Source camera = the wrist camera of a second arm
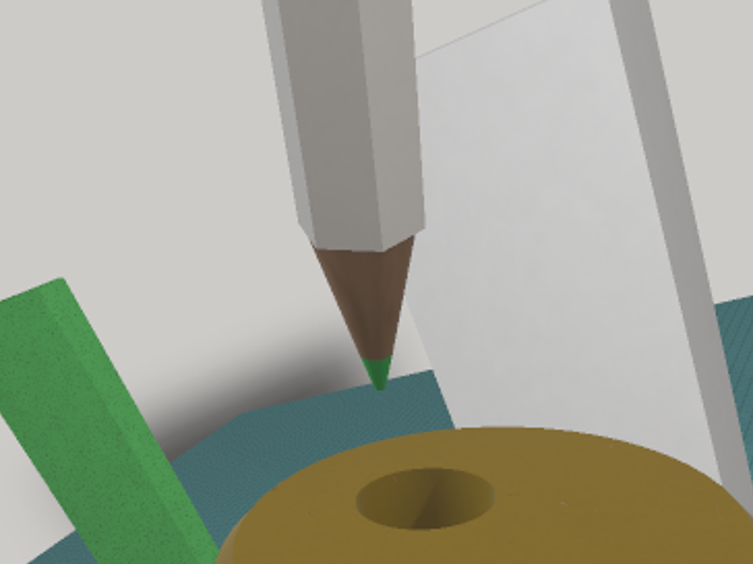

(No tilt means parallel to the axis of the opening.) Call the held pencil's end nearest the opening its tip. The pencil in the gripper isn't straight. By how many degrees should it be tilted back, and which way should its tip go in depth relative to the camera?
14°, tip toward the camera
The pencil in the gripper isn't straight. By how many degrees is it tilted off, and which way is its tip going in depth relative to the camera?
14°, tip away from the camera
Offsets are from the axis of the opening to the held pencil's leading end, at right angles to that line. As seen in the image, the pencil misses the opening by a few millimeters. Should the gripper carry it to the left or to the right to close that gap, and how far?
To the right, 4 mm
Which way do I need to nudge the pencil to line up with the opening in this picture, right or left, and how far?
Right, 4 mm
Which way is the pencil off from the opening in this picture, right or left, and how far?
Left, 4 mm
